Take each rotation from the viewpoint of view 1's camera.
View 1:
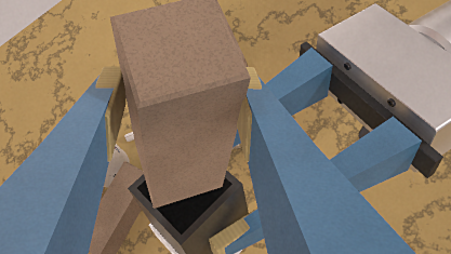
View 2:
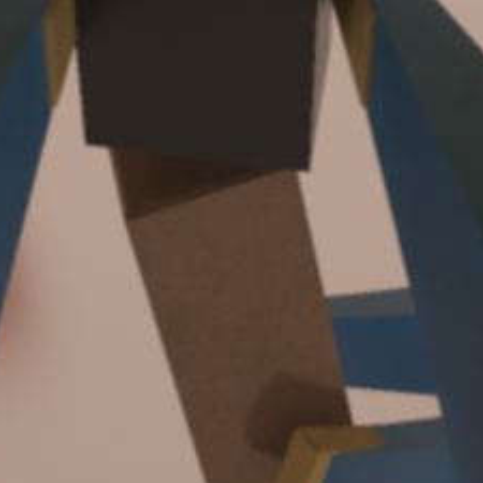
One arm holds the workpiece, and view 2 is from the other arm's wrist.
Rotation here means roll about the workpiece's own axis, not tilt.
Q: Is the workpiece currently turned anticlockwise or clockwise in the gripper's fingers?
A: Anticlockwise
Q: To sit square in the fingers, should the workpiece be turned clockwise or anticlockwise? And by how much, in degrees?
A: Clockwise, 18°
